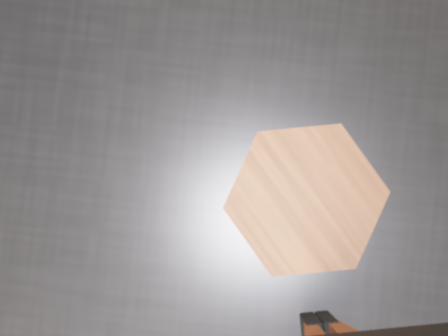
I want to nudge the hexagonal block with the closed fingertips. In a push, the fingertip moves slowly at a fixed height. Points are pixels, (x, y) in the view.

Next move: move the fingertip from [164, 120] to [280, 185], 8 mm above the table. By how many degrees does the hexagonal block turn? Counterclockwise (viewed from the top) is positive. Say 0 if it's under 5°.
0
